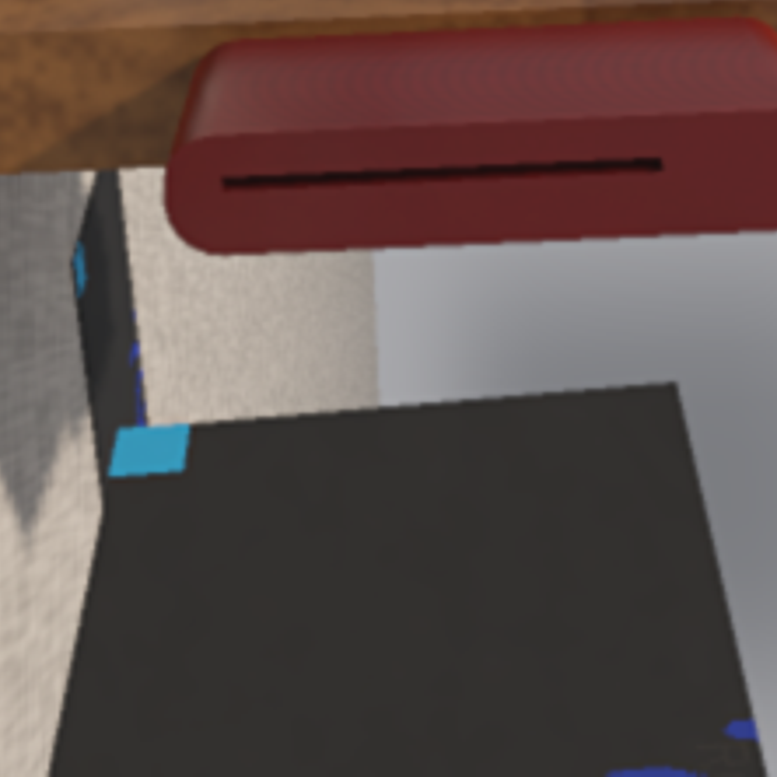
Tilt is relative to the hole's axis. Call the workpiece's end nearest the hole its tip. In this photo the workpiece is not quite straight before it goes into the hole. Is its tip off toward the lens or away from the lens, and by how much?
Toward the lens, 6°
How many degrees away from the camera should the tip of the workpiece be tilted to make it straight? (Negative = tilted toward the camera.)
6°
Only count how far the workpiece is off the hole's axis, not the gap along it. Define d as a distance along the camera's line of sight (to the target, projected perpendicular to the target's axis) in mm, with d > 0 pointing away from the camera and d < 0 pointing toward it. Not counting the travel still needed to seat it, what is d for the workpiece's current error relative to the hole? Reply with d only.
-0.7
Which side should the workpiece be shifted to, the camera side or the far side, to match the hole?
The far side, 0.7 mm.
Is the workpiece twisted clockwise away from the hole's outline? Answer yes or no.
No
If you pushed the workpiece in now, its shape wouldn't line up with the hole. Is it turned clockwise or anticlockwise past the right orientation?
It's turned anticlockwise past it.
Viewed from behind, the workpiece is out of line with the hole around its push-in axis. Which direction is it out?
Counterclockwise
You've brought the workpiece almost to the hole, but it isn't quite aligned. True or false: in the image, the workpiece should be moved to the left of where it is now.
False
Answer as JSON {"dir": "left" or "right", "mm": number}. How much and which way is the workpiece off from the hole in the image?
{"dir": "left", "mm": 5.3}
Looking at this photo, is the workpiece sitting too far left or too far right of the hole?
It's sitting too far left.
